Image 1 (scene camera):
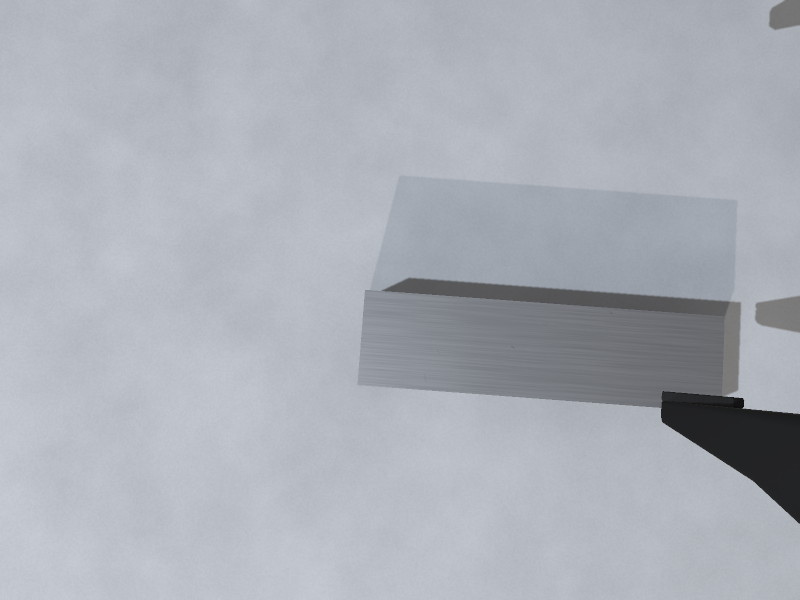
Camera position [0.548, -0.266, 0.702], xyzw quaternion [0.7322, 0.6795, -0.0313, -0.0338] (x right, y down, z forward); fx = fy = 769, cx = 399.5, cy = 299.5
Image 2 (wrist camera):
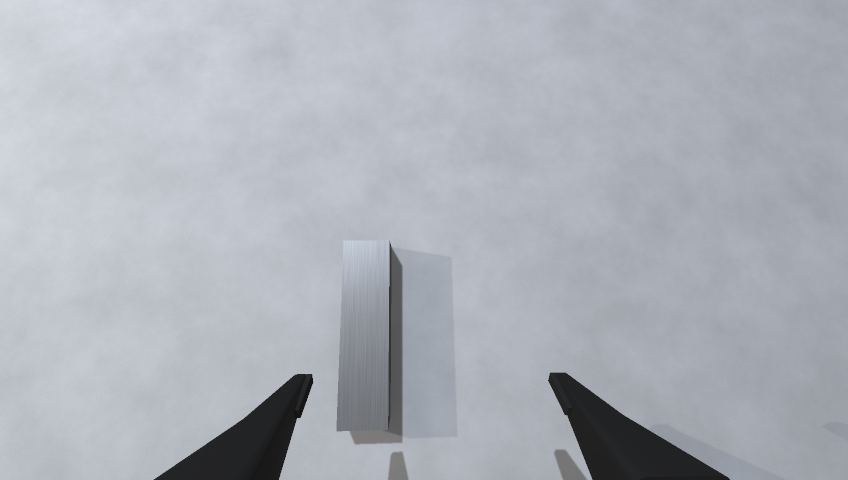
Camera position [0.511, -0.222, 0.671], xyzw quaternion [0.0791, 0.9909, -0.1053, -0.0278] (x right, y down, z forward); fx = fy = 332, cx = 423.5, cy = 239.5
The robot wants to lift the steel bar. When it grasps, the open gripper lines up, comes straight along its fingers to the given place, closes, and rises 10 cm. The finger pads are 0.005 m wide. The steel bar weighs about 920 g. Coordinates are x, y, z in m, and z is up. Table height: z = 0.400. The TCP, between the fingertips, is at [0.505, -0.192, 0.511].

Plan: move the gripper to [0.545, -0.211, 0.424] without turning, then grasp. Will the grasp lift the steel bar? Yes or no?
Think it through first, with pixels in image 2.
Open fingertips: [288, 335] and [440, 335]
Their height above the table: 0.024 m
Way in: clear.
The fingers overlap it by 0.004 m from their tips.
Width at the pads: 0.033 m
Once gripped, the pads press on it head-on.
Weight: about 920 g
Center of mass: [367, 329]
The pads can hold that.
Answer: Yes
